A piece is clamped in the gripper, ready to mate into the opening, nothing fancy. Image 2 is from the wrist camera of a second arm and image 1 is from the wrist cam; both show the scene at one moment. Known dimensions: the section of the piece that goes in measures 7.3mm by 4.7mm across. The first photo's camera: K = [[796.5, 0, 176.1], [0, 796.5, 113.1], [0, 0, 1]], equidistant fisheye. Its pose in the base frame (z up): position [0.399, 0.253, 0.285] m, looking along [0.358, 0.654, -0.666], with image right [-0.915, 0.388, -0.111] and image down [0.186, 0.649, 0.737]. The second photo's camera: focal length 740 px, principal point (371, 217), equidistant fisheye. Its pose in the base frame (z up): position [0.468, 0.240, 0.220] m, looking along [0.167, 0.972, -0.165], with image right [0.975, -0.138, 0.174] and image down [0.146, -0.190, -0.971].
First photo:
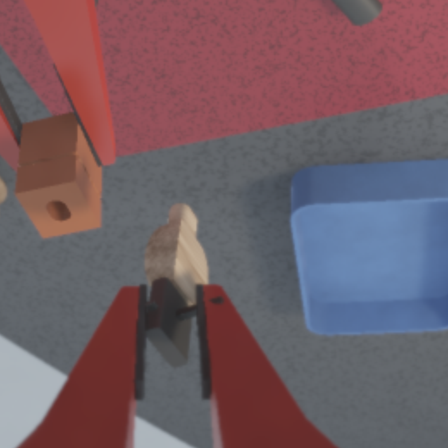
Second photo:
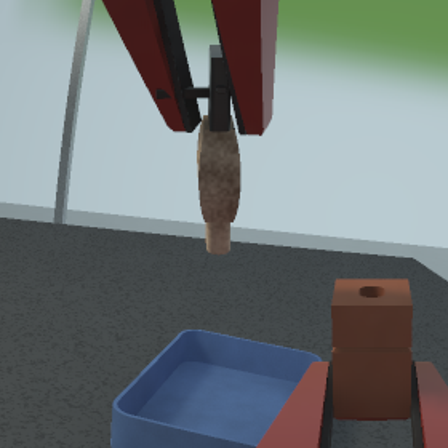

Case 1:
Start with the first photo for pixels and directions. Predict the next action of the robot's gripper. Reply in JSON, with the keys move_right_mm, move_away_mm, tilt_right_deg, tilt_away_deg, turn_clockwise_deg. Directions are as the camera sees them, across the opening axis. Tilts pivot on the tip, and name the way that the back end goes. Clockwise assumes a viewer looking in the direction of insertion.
{"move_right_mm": -28.1, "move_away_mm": 9.6, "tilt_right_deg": 9, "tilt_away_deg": 11, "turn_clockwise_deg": 14}

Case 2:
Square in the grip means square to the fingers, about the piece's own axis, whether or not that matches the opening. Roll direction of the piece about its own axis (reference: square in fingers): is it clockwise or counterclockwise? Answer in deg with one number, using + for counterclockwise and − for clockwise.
29

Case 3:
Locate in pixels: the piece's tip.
(183, 215)

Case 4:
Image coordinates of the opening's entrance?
(58, 211)

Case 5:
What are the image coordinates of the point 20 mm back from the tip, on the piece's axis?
(175, 279)

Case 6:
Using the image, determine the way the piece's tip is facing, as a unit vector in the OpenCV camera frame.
[0.09, -0.54, 0.84]

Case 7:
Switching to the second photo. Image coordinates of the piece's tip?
(218, 246)

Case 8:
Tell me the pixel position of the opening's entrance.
(371, 291)

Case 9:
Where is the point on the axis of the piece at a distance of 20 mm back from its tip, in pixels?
(218, 148)

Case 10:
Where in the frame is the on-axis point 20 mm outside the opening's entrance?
(371, 189)

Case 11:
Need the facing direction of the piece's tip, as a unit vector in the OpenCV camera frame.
[-0.08, 0.91, 0.41]

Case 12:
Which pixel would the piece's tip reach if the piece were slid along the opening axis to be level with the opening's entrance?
(220, 291)

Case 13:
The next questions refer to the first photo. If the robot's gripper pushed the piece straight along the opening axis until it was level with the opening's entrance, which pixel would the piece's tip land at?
(181, 183)
